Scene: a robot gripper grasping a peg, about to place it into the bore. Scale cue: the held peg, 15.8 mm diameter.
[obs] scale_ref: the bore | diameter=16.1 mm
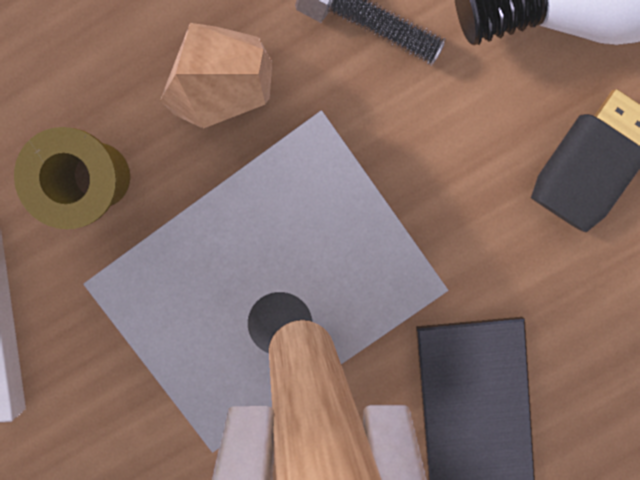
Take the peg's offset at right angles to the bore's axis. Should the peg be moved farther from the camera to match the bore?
No

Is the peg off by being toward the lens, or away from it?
Away from the lens, 4.6 mm.

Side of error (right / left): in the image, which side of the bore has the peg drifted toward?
Right

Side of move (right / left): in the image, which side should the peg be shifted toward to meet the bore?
Left

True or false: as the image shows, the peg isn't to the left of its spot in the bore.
True

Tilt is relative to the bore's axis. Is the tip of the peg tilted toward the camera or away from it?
toward

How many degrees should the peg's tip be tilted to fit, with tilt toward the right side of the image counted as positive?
7°

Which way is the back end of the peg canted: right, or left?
It's canted right.
